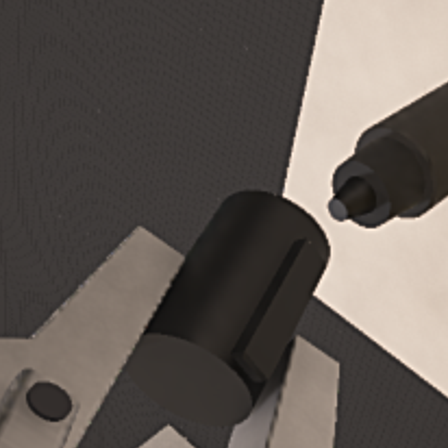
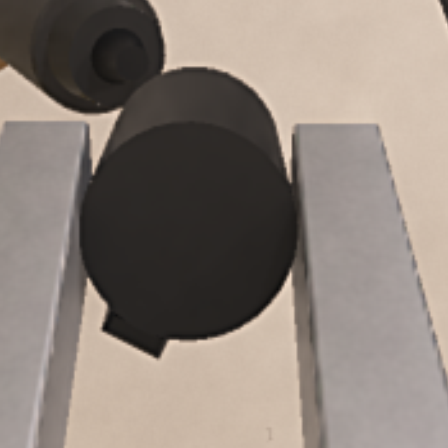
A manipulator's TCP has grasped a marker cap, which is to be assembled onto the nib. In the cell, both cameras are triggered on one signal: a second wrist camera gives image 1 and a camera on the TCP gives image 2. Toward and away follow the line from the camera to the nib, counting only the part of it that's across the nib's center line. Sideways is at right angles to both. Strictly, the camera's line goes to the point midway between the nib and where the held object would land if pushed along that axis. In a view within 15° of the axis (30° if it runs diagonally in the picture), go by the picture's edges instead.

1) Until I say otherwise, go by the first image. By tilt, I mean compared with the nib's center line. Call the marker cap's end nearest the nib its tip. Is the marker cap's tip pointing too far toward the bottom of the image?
No
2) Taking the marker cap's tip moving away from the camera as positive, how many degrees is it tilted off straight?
3.6°
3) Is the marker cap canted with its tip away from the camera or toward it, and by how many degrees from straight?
Tip away from the camera, 3.6°
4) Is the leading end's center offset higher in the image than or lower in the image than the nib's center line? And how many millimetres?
Higher, 2.4 mm
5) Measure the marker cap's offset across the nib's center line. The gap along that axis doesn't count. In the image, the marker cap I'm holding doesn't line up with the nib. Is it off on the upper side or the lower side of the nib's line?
upper
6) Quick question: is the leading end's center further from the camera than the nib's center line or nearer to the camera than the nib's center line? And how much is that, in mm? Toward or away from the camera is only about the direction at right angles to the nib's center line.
Nearer, 7.1 mm
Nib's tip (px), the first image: [337, 210]
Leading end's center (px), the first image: [274, 234]
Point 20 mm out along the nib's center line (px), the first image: [260, 261]
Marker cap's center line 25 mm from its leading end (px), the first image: [200, 359]
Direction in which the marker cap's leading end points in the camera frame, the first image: [0.29, -0.59, 0.75]
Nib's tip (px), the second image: [132, 63]
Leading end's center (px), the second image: [195, 151]
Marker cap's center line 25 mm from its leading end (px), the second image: [189, 217]
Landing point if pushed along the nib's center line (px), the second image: [143, 117]
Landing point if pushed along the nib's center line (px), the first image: [351, 184]
